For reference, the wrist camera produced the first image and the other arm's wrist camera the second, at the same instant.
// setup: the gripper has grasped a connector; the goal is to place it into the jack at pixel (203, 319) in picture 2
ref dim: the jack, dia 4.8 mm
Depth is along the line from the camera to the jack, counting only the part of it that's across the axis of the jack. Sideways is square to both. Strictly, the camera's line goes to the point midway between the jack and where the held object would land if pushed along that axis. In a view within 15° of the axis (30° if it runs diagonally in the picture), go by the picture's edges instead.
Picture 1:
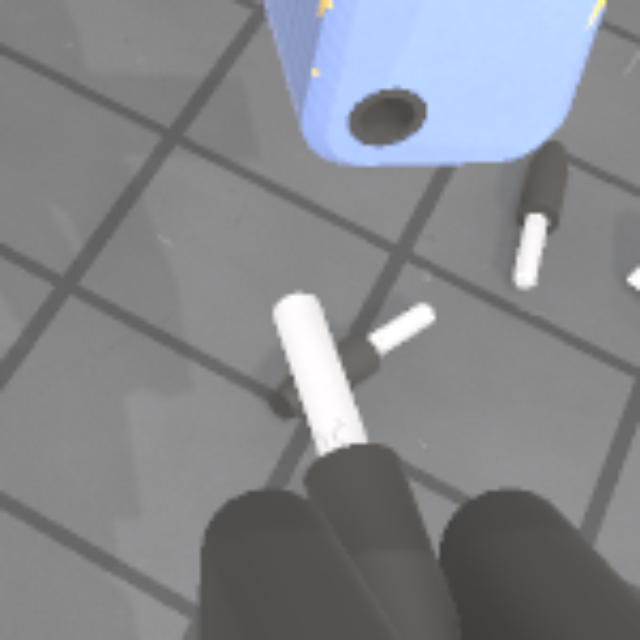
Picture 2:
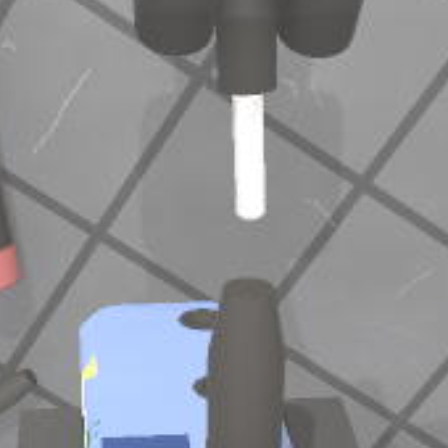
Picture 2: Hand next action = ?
Swing the connector's tail end 3° right, pivoting on its tip. Move the connector 6.1 mm left and 13.7 mm towards the camera. Then guide it straight in.

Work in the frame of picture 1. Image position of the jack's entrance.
[387, 117]

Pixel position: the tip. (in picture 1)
[294, 303]

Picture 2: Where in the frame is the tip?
[250, 216]

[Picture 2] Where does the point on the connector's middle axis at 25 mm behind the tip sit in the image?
[245, 33]

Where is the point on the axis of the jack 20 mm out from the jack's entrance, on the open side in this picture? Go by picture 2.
[205, 174]

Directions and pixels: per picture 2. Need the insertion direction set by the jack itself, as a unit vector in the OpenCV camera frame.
[0.00, 0.88, 0.48]

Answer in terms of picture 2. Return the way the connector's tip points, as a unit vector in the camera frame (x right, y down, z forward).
[0.06, 0.87, 0.49]

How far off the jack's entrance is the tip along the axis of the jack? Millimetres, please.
9.5 mm

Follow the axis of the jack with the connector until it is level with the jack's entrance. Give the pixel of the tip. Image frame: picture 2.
[248, 279]

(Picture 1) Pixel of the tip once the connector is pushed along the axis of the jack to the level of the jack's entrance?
[273, 223]

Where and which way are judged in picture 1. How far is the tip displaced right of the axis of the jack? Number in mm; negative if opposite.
-11.9

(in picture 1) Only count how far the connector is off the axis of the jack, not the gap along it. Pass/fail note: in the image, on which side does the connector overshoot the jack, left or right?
Left
